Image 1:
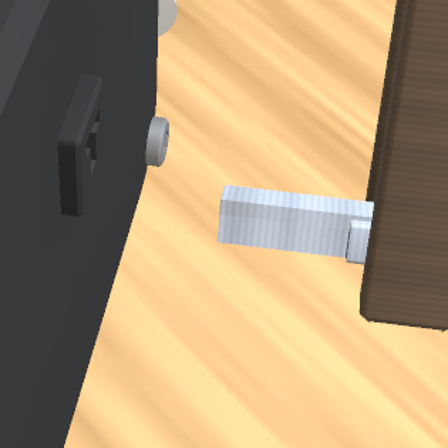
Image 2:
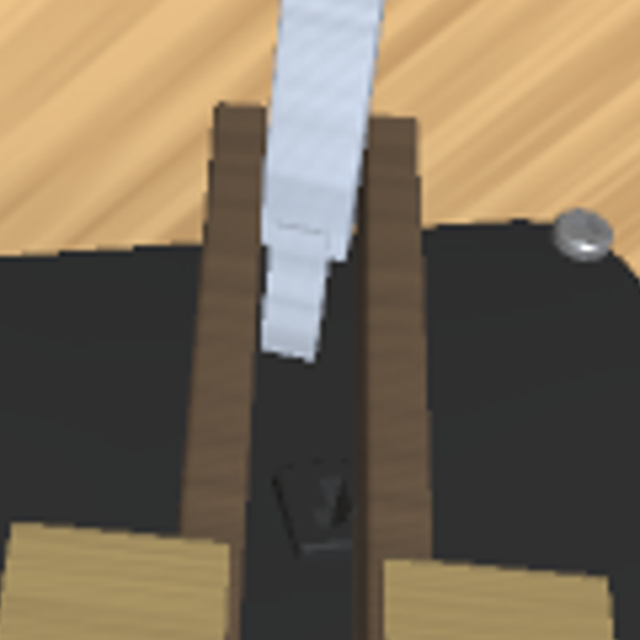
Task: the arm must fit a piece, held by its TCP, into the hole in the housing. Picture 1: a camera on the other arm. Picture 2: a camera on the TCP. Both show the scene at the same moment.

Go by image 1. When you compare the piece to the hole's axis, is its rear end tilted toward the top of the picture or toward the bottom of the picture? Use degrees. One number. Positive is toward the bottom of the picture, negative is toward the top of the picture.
-2
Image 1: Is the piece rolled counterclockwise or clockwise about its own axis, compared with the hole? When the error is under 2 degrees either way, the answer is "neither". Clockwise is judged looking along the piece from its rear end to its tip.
clockwise
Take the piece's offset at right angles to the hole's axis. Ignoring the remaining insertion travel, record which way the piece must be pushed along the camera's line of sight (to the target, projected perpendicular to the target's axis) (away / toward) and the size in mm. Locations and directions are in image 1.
Toward, 9 mm
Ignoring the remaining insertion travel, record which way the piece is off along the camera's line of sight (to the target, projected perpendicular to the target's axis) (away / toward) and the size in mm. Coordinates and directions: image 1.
Away, 9 mm
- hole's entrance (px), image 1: [93, 147]
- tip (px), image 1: [220, 215]
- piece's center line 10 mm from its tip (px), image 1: [320, 227]
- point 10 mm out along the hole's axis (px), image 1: [199, 163]
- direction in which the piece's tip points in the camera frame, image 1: [-0.99, -0.12, 0.04]
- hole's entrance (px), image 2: [338, 500]
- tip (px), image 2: [292, 336]
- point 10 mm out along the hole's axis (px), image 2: [355, 429]
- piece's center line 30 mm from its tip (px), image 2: [323, 84]
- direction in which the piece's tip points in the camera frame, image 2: [-0.02, 0.76, 0.65]
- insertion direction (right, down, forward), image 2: [-0.08, 0.76, 0.64]
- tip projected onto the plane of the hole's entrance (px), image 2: [275, 420]
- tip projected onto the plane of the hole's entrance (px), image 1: [103, 197]
